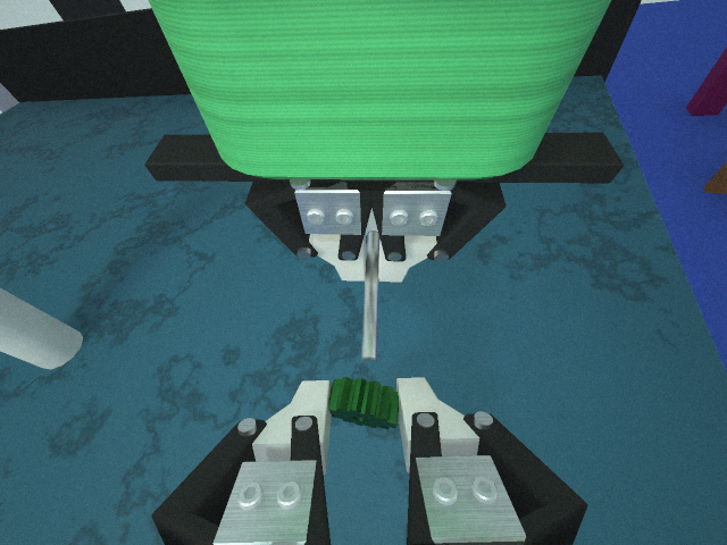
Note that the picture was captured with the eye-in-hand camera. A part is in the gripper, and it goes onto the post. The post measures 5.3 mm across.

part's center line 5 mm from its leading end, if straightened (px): (365, 405)
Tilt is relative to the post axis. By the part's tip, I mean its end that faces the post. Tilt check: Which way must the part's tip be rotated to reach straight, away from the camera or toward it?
The tip must be rotated 4° toward the camera.
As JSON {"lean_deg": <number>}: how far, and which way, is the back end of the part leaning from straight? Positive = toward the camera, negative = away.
{"lean_deg": 4}
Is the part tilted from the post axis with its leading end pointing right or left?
right
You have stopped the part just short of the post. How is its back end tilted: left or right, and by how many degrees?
Left, 8°
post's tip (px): (369, 360)
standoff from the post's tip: 8.7 mm
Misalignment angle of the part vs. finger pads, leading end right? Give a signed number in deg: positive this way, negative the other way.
13
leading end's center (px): (366, 389)
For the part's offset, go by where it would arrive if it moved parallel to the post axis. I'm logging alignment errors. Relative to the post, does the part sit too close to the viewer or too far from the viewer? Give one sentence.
It sits too far from the viewer.
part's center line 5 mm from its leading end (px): (363, 404)
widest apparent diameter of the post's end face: 13 px
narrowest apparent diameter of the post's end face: 4 px
